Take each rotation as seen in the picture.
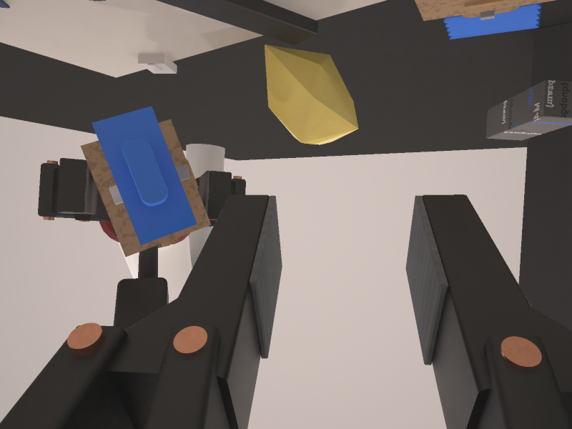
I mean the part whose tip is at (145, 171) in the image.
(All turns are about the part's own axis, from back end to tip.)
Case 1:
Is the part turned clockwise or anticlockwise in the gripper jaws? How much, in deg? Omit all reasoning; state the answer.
23.6° anticlockwise
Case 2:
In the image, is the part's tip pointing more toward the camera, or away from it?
Toward
